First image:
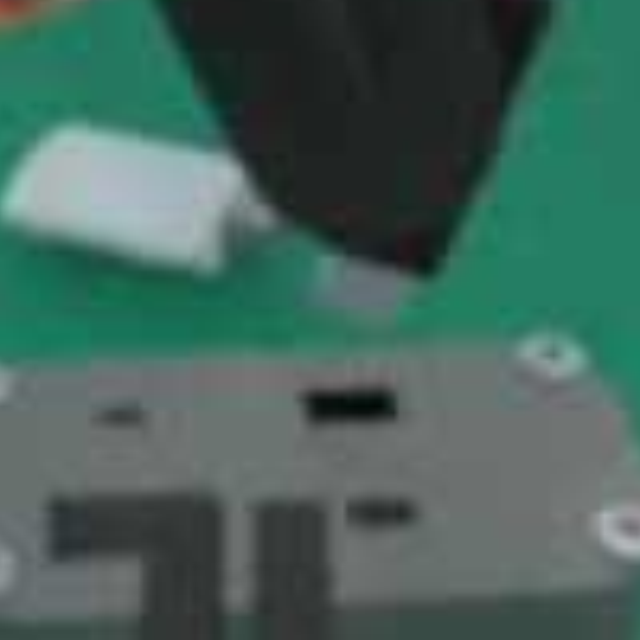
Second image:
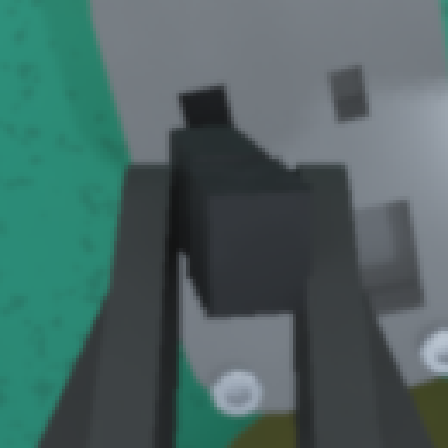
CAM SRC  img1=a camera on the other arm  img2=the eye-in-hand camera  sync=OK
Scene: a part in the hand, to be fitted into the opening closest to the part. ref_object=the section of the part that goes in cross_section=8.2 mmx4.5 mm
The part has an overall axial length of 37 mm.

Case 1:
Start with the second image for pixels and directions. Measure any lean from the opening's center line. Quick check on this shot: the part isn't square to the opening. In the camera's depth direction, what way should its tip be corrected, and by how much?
Toward the camera, 14°

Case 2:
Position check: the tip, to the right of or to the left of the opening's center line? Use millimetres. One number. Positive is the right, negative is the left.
-1.9

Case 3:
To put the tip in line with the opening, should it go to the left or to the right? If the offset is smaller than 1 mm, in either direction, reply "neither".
Right

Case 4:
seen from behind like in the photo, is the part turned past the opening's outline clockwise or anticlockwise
clockwise

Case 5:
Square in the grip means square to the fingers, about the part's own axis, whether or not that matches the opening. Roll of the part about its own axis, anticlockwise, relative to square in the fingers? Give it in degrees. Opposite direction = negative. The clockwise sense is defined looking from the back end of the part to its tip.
1

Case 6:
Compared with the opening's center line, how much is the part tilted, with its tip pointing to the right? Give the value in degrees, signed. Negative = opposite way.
-8
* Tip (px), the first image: (356, 299)
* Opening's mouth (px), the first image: (351, 405)
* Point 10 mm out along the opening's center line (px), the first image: (359, 321)
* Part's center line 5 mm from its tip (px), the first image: (372, 261)
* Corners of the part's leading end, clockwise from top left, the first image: (320, 275), (396, 296), (393, 325), (316, 303)
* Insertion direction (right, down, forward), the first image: [-0.01, 0.77, 0.64]
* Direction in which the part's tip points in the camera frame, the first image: [-0.23, 0.64, 0.73]
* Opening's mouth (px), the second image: (209, 125)
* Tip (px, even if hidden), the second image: (195, 167)
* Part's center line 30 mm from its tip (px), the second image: (244, 233)
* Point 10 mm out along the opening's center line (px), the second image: (211, 159)
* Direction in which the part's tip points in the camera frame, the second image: [-0.15, -0.18, 0.97]
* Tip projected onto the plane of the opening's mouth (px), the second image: (193, 128)
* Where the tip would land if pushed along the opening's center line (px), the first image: (348, 394)

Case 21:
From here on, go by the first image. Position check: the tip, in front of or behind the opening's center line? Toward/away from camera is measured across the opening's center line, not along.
Behind

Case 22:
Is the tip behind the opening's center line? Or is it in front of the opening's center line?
Behind
